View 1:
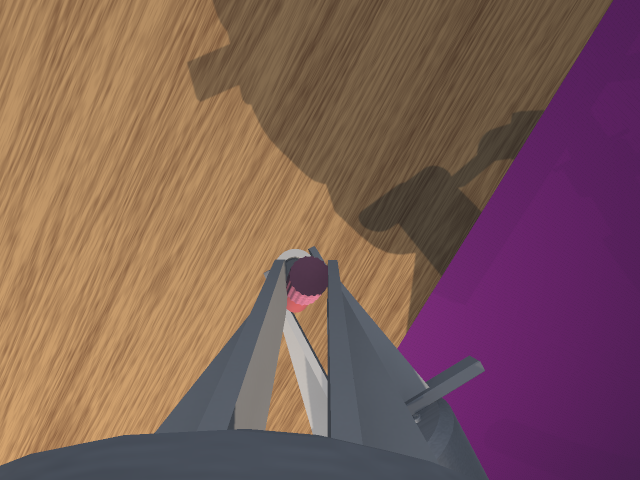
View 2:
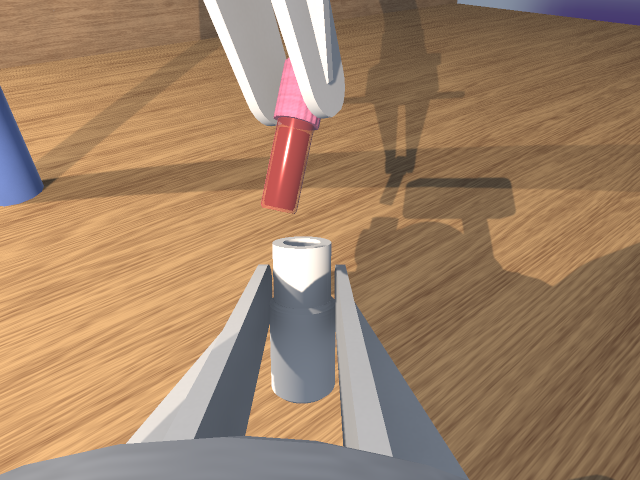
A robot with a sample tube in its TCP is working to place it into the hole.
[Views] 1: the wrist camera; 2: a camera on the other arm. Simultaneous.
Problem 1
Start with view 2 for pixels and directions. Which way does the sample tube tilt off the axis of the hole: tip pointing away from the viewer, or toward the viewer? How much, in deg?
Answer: Toward, 7 deg
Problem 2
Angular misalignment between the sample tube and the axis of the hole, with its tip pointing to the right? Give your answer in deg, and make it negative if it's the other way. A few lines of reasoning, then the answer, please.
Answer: Tip at (278, 210)
30 mm back along its center line: (300, 101)
If it were straight, that would be at (275, 94)
The difference has a component of 24.9 px to the right
At about 3.81 px/mm, that's 24.9 / 3.81 = 6.5 mm
Its rear end leans asin(6.5 / 30) = 13° that way, so its tip points to the left
Final answer: -13
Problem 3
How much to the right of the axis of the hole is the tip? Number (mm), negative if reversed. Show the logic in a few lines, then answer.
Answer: Tip at (278, 210), hole at (301, 242)
Gap along the axis ≈ 11.2 mm
Pushed straight in, it lands at (279, 250)
Its miss has a component of 22.8 px to the left
Scale that way ≈ 3.4 px/mm
Offset = 22.8 / 3.4 = 6.7 mm
Final answer: -6.7
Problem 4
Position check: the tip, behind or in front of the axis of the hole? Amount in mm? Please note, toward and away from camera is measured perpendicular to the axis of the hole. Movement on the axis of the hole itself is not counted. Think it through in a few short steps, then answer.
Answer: Tip at (278, 210), hole at (301, 242)
Gap along the axis ≈ 11.2 mm
Pushed straight in, it lands at (279, 250)
Its miss has a component of 7.9 px toward the viewer
Scale that way ≈ 0.75 px/mm
Offset = 7.9 / 0.75 = 10.5 mm
Final answer: In front, 10.5 mm
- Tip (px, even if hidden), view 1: (295, 300)
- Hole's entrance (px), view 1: (295, 269)
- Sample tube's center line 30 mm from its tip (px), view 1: (305, 282)
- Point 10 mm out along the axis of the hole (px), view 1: (295, 268)
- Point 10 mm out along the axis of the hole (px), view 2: (301, 209)
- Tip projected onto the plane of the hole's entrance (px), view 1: (295, 299)
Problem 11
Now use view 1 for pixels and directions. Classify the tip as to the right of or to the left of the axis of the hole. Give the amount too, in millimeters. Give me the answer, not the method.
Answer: Right, 0.2 mm
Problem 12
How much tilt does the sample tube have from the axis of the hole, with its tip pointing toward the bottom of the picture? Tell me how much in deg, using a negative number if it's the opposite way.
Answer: +13
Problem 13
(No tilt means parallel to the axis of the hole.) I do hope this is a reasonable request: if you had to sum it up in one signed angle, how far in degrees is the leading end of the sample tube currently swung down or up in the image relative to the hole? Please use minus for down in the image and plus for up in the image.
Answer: -13°
